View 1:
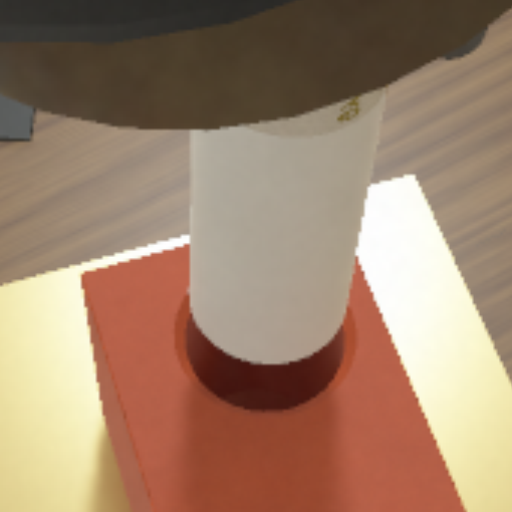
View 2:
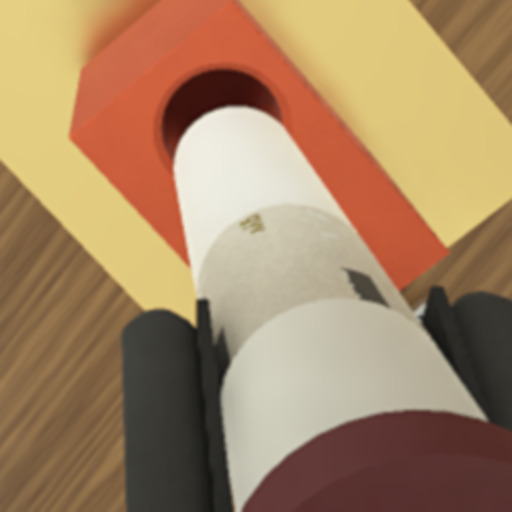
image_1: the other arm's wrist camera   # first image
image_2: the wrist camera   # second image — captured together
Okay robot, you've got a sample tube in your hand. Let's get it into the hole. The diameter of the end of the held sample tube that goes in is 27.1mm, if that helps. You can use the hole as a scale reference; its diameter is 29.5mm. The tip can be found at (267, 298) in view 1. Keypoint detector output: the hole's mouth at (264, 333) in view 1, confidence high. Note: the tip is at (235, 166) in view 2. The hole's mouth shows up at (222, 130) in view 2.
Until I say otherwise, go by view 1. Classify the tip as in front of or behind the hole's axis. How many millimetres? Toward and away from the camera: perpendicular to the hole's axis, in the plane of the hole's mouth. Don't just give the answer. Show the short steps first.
View 1: tip at (267, 298), hole at (264, 333)
View 2: tip at (235, 166), hole at (222, 130)
Let g be the gap along the axis, d the offset away from view 1's camera, and s the offset to the right in view 1
s ≈ 0.1 mm
In view 1 it looks 6.1 mm out along the axis: 0.46 g + 0.89 d = 6.1
In view 2 it looks 8.3 mm out along the axis: 0.34 g - 0.94 d - 0.01 s = 8.3
Solving: g = 17.9 mm, d = -2.4 mm
Answer: in front, 2.4 mm
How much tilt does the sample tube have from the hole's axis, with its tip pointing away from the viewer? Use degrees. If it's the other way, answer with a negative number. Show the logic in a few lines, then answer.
If it were straight, the sample tube would be seen about 29° from end-on
It's seen about 32° from end-on
Its back end leans 32 - 29 = 3° away from the viewer, so its tip points toward the viewer
Answer: -3
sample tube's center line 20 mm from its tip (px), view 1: (274, 232)
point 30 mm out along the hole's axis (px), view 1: (269, 251)
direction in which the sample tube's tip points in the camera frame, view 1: [0.04, 0.57, 0.82]
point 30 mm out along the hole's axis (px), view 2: (239, 177)
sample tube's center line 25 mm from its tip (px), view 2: (251, 205)
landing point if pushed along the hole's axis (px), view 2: (226, 138)
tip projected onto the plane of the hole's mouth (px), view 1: (264, 345)
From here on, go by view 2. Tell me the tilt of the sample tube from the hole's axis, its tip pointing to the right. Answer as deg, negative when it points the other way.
-1
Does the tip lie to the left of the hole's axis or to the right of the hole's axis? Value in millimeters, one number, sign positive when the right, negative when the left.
0.1
